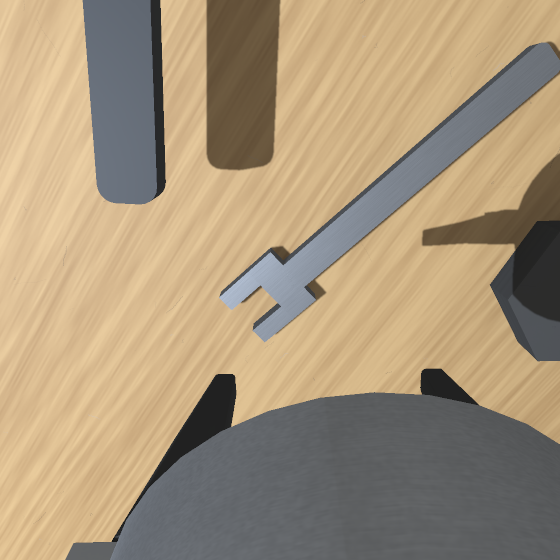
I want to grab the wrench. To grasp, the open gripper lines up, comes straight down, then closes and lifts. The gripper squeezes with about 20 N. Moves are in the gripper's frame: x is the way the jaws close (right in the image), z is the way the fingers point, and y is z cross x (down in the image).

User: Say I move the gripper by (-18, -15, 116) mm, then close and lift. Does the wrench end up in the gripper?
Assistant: No

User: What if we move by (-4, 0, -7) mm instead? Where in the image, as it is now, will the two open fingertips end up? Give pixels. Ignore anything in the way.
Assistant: (219, 400) and (414, 395)

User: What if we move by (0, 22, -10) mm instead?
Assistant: (237, 475) and (425, 471)

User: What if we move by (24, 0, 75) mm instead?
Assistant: (308, 288) and (429, 284)

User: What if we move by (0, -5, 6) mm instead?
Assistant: (236, 357) and (416, 352)

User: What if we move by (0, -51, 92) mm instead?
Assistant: (248, 163) and (369, 159)

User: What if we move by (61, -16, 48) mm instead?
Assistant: (415, 269) and (558, 264)

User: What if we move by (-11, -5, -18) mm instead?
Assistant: (181, 407) and (397, 401)
